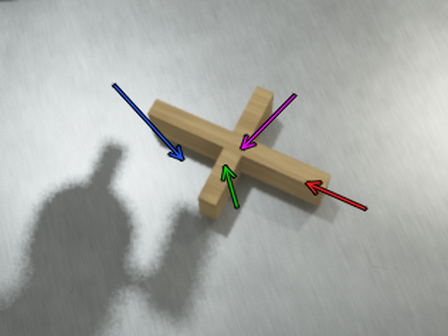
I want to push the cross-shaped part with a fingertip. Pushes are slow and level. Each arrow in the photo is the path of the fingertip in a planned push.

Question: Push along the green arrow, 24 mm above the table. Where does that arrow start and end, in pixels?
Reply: From (236, 206) to (225, 167)

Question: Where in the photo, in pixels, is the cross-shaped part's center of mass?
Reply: (237, 152)

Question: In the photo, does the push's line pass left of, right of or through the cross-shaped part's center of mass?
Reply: Left of it

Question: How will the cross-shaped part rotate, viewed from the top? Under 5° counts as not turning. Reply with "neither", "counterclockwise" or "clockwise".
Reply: clockwise
